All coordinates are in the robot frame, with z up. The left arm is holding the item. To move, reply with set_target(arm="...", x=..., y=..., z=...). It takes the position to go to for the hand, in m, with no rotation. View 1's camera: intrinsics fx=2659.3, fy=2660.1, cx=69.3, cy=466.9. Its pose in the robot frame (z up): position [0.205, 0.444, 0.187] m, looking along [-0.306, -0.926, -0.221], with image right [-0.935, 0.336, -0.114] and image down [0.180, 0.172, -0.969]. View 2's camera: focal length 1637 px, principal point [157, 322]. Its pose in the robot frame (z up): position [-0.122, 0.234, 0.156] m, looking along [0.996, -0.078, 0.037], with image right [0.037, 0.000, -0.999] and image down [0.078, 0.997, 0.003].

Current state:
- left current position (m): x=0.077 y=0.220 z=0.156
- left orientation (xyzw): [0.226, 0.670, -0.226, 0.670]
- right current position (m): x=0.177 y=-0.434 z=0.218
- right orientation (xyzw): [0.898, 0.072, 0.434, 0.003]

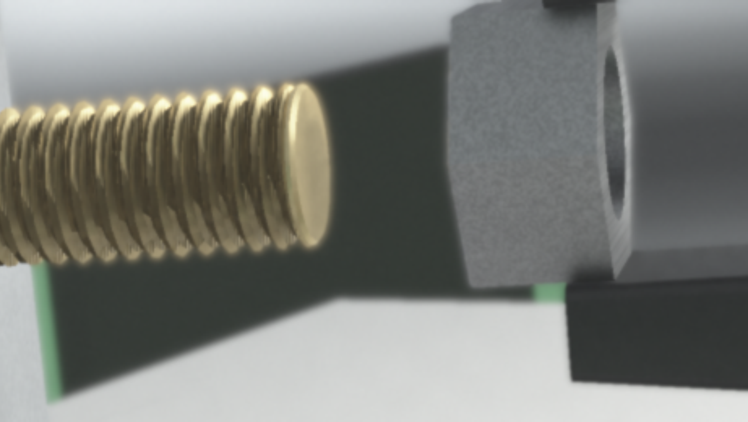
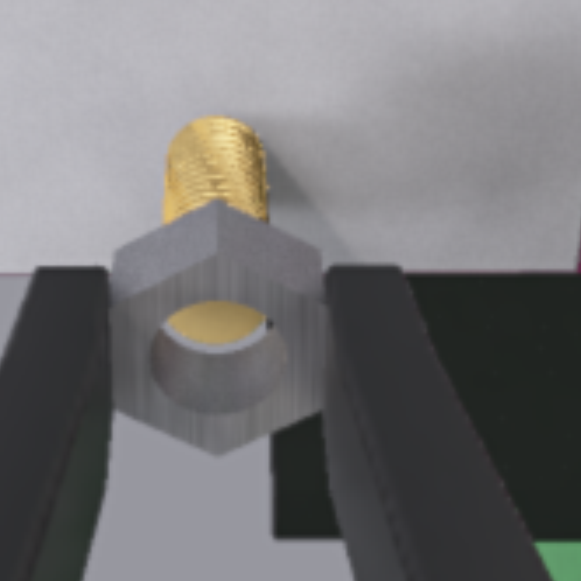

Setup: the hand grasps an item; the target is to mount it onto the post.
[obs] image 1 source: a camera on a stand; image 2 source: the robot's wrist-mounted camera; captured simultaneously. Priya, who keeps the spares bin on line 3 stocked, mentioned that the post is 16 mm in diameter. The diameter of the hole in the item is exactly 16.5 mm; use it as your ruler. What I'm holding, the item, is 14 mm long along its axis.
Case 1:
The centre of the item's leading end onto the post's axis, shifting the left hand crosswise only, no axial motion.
set_target(arm="left", x=0.082, y=0.227, z=0.156)

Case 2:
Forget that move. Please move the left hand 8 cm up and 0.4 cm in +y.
set_target(arm="left", x=0.077, y=0.224, z=0.236)
